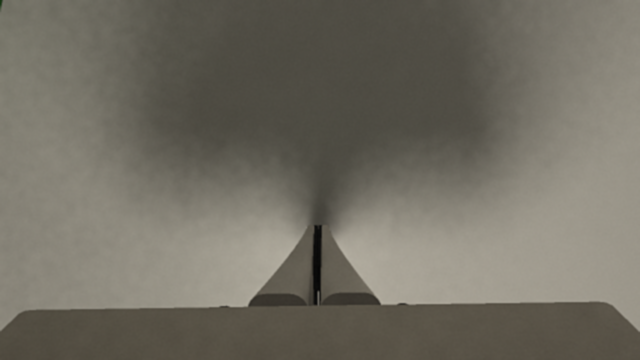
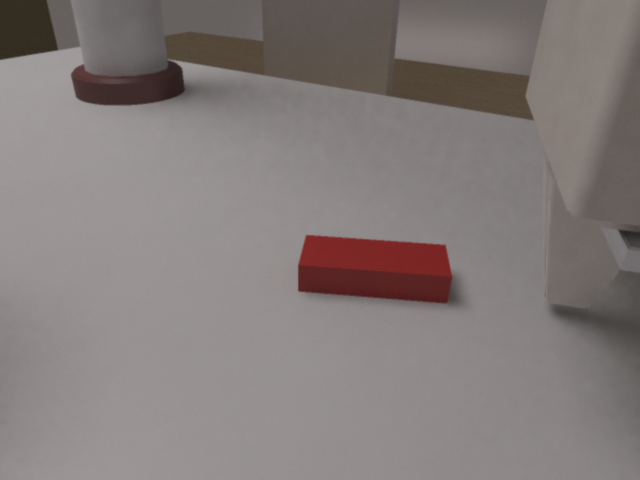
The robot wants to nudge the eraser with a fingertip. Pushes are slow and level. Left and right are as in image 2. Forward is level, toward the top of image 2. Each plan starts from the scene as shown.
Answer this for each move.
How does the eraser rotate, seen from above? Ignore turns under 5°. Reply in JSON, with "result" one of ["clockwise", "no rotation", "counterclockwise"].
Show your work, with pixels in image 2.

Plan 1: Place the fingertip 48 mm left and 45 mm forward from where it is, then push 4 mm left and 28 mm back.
Center of mass: [373, 267]
Path: [414, 236] to [415, 273]
Looking along the push, its line passes 16 mm left of the center of mass.
Pushing on the left turns it clockwise.
Answer: {"result": "clockwise"}

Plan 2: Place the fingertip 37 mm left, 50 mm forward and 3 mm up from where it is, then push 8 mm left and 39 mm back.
Center of mass: [373, 267]
Path: [437, 224] to [437, 273]
Looking along the push, its line passes 24 mm left of the center of mass.
Pushing on the left turns it clockwise.
Answer: {"result": "clockwise"}

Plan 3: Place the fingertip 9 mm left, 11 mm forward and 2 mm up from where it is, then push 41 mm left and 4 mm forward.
Center of mass: [373, 267]
Path: [532, 277] to [423, 269]
The line of the push goes through the center of mass.
That leaves almost no lever to turn it.
Answer: {"result": "no rotation"}
